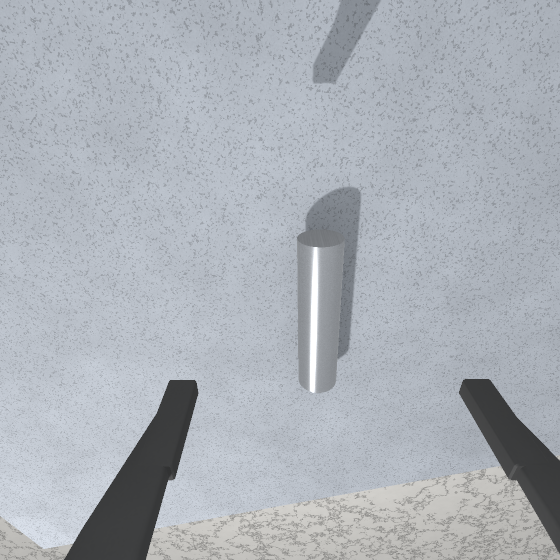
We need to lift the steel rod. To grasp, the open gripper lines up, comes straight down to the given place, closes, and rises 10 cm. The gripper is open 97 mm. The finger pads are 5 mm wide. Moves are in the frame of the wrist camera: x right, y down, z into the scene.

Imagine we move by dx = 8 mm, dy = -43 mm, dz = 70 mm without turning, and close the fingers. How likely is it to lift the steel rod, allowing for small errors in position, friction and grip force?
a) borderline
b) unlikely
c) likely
b
